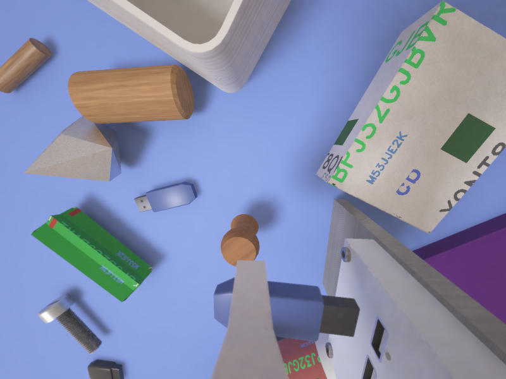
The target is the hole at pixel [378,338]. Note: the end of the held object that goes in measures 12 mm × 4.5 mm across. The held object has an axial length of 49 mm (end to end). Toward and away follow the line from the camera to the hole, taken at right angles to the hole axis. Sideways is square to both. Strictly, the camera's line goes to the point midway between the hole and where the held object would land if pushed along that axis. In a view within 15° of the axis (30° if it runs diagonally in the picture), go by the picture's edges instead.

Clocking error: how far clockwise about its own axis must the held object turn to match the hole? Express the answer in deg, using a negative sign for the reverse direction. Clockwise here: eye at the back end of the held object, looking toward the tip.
+1

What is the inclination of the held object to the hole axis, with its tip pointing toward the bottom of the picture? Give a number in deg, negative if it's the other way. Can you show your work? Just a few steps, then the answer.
Tip at (354, 317)
30 mm back along its center line: (266, 307)
If it were straight, that would be at (266, 311)
The difference has a component of 4.6 px toward the top of the picture
At about 3.35 px/mm, that's 4.6 / 3.35 = 1.4 mm
Its back end leans asin(1.4 / 30) = 3° that way, so its tip points toward the bottom of the picture
Final answer: +3

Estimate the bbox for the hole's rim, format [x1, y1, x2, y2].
[371, 318, 387, 360]

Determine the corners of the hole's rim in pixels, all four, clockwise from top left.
(378, 318), (387, 332), (379, 360), (371, 344)

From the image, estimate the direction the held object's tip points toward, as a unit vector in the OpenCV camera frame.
[0.99, 0.06, -0.09]

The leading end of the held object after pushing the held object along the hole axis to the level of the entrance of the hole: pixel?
(379, 319)

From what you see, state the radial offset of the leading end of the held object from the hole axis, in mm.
6.6
